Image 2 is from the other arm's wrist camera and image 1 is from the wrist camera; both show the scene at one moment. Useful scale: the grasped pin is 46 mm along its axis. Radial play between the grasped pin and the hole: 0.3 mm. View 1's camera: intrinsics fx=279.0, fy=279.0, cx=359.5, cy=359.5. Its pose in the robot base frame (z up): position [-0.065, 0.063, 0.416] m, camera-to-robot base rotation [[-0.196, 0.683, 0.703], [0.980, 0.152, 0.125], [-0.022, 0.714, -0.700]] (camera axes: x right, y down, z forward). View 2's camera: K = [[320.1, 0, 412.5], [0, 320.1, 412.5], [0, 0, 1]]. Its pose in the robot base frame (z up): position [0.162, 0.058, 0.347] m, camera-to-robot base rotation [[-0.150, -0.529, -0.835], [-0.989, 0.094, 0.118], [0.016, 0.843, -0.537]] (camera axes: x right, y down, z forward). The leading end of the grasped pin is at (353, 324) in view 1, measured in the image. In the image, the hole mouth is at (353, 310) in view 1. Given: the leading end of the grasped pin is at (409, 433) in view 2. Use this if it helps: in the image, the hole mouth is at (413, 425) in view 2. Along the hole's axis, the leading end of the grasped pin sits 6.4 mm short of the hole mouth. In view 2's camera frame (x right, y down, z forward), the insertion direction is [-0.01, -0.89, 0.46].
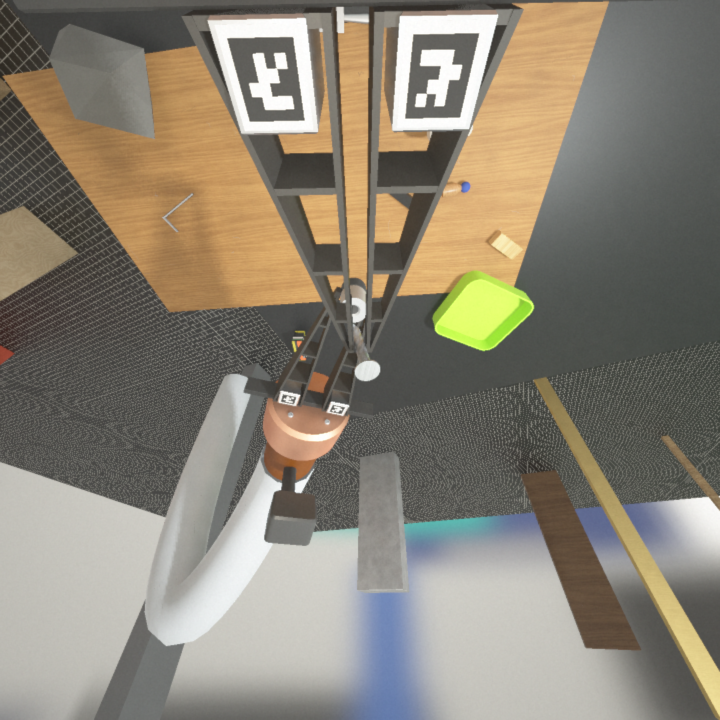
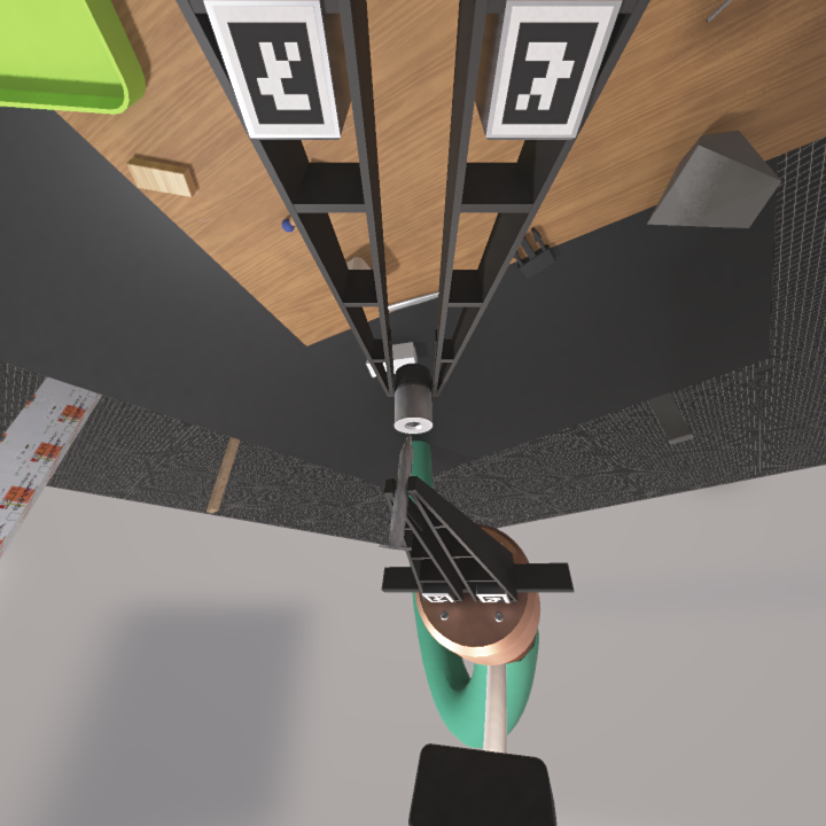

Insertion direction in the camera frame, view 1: [-0.01, -0.65, 0.76]
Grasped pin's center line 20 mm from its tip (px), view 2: (403, 480)
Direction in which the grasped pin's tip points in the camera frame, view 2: [0.12, -0.93, 0.35]
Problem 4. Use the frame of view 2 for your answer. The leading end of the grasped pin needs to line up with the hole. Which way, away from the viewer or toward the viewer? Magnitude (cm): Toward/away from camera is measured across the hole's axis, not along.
0.6 cm away
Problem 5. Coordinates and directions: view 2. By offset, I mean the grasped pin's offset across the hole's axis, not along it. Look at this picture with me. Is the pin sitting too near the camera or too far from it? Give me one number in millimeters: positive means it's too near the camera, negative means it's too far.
+6 mm
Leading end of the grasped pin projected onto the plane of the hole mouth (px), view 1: (353, 318)
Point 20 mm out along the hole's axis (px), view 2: (414, 468)
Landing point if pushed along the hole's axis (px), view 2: (409, 420)
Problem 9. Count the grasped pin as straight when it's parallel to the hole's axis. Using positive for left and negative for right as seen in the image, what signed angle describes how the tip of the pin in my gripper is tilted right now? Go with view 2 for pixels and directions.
-7°
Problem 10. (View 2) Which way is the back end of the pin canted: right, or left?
It's canted left.
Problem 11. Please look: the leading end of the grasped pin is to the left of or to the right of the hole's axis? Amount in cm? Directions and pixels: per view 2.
0.2 cm left
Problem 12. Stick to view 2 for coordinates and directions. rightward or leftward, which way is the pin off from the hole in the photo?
leftward
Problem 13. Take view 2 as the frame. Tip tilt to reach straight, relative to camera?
7° away from the camera.
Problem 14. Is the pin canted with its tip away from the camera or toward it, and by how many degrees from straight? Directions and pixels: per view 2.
Tip toward the camera, 7°
